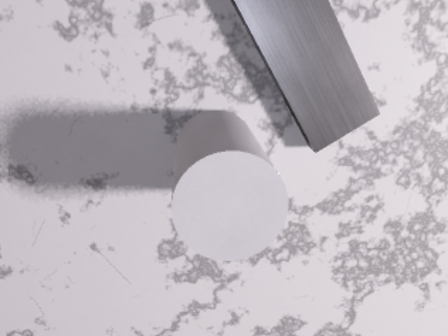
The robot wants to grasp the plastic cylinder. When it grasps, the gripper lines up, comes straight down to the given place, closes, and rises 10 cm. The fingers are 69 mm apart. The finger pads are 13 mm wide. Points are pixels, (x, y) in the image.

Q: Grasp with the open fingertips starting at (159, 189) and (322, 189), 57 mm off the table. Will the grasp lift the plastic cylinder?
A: Yes
